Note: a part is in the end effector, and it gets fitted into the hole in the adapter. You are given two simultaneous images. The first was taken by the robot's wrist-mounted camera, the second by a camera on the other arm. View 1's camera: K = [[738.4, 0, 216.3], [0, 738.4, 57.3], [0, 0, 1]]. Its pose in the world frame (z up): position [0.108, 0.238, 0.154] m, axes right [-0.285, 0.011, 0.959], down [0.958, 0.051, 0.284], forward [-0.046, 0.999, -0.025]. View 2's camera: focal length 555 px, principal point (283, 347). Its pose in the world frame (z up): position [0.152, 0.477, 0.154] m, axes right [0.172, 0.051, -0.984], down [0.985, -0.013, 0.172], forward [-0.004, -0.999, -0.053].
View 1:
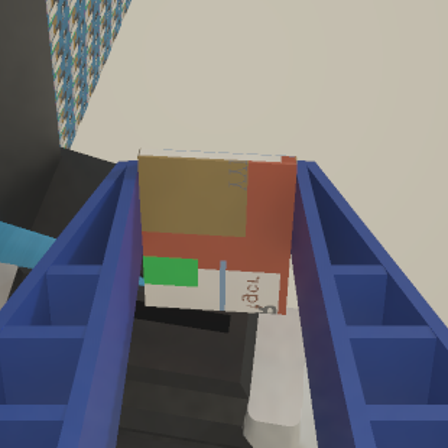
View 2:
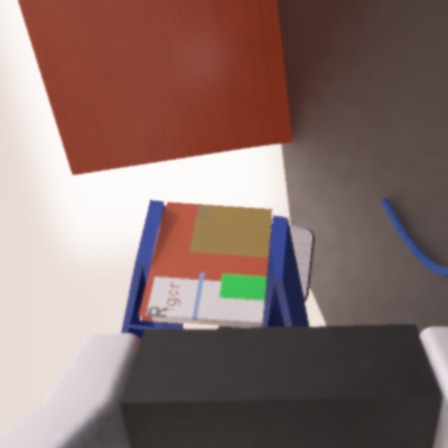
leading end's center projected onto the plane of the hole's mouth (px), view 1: (213, 325)
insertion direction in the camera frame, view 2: [0.02, 0.58, -0.82]
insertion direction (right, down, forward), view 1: [-0.03, 0.63, 0.78]
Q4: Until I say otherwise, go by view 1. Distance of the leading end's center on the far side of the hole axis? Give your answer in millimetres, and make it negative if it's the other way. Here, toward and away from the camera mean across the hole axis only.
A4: -2.3
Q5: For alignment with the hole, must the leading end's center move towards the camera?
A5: no
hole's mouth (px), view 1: (161, 313)
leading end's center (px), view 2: (201, 322)
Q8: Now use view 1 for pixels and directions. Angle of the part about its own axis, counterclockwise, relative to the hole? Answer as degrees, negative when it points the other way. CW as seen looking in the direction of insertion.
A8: 3.6
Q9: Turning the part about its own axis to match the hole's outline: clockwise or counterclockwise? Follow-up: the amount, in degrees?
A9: clockwise, 3.6 degrees
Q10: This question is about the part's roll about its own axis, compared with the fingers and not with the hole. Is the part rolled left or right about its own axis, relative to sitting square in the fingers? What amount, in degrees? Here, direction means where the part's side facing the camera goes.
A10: left, 4.2 degrees
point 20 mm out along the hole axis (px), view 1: (158, 269)
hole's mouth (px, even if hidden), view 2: (249, 346)
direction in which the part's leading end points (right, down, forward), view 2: [-0.06, 0.84, -0.54]
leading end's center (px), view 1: (215, 306)
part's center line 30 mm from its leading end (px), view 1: (217, 166)
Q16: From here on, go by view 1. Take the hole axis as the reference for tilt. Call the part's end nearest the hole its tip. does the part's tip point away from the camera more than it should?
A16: no
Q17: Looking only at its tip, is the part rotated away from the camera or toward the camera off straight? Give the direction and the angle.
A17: Toward the camera, 22.2°
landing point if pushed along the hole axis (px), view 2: (195, 350)
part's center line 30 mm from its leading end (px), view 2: (219, 213)
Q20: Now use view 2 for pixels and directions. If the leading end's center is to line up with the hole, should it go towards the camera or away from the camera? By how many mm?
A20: towards, 2.5 mm
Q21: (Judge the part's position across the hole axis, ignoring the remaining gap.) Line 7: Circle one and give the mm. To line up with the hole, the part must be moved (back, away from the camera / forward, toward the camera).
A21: Forward, toward the camera, 2.5 mm
